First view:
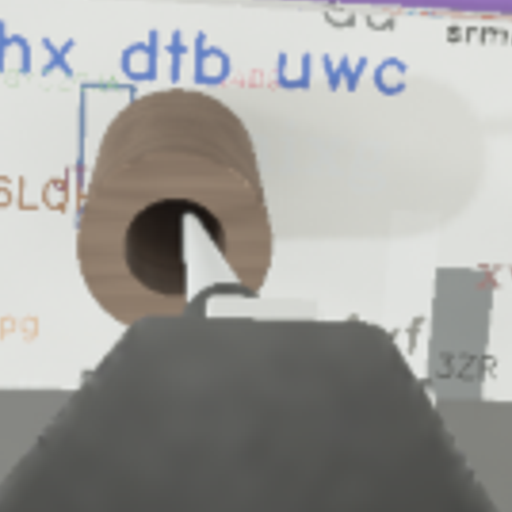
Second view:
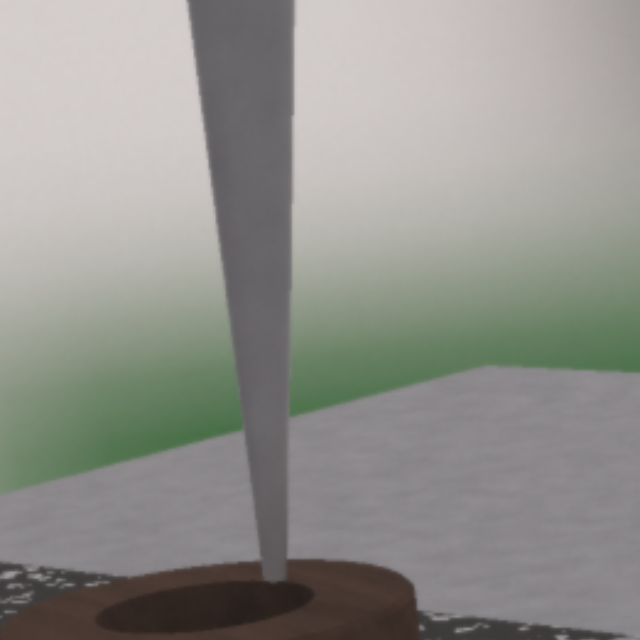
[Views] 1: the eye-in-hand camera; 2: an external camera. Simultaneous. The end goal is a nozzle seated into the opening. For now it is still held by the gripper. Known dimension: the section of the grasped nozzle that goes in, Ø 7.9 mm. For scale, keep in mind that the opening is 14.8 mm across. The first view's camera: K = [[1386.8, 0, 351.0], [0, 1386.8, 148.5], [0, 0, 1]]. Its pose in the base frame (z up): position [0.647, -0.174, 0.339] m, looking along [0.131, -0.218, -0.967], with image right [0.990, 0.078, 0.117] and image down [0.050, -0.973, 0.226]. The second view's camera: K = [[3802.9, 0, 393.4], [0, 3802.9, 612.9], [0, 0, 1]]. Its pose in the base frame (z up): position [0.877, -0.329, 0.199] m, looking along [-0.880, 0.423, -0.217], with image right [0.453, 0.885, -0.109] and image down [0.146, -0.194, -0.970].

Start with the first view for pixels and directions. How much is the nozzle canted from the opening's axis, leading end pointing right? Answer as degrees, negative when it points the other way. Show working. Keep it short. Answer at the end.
Leading end at (190, 220)
30 mm back along its center line: (210, 282)
If it were straight, that would be at (191, 288)
The difference has a component of 19.5 px right
At about 8.27 px/mm, that's 19.5 / 8.27 = 2.4 mm
Its back end leans asin(2.4 / 30) = 5° that way, so its leading end points left
So: -5
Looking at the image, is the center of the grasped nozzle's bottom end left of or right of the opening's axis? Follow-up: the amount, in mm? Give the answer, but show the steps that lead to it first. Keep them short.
Leading end at (190, 220), opening at (175, 247)
Gap along the axis ≈ 1.3 mm
Pushed straight in, it lands at (190, 217)
Its miss has a component of 14.7 px right
Scale that way ≈ 7.02 px/mm
Offset = 14.7 / 7.02 = 2.1 mm
So: right, 2.1 mm
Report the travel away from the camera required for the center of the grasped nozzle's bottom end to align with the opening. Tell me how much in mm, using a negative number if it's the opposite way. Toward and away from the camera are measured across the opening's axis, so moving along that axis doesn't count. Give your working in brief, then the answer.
The first view: leading end at (190, 220), opening at (175, 247)
The second view: leading end at (275, 578), opening at (204, 606)
Let g be the gap along the axis, d the offset away from the first view's camera, and s the offset to the right in the first view
s ≈ 2.1 mm
In the first view it looks -3.9 mm out along the axis: 0.29 g + 0.96 d - 0.02 s = -3.9
In the second view it looks 1.3 mm out along the axis: 0.98 g - 0.09 d - 0.19 s = 1.3
Solving: g = 1.3 mm, d = -4.4 mm
So: 4.4
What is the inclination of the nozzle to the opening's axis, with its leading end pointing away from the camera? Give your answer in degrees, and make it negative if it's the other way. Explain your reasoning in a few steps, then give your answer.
If it were straight, the nozzle would be seen about 16° from end-on
It's seen about 15° from end-on
Its back end leans 16 - 15 = 1° toward the camera, so its leading end points away from the camera
So: 1
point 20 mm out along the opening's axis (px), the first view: (174, 292)
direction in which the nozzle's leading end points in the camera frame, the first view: [-0.20, -0.20, 0.96]
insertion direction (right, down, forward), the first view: [-0.12, -0.23, 0.97]
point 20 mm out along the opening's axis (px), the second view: (168, 309)
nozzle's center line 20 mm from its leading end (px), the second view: (257, 282)
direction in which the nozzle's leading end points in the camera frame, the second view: [0.05, 0.96, 0.27]
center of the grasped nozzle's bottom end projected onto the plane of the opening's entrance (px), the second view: (277, 597)
